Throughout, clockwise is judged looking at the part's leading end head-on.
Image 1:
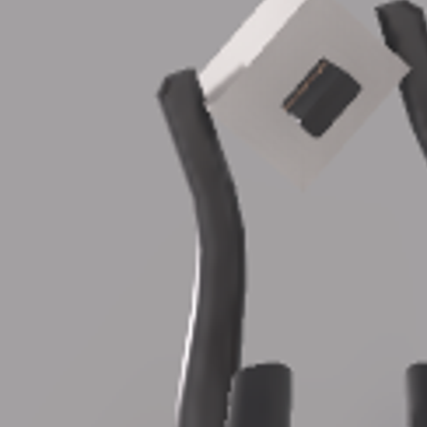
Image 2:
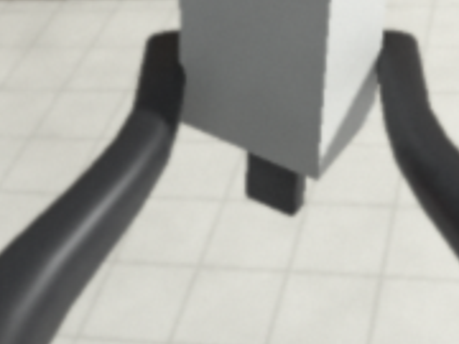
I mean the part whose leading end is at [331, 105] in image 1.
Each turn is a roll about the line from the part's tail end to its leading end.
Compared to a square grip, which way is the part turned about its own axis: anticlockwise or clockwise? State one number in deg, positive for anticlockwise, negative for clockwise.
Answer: 31
